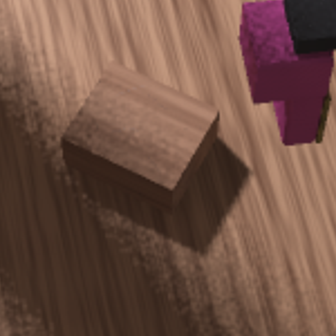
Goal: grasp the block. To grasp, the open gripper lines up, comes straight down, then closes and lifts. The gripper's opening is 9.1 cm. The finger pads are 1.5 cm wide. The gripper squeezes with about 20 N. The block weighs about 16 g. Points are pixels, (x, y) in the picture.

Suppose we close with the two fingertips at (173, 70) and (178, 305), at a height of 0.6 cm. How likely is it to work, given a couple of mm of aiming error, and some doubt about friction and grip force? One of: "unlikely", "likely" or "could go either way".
could go either way
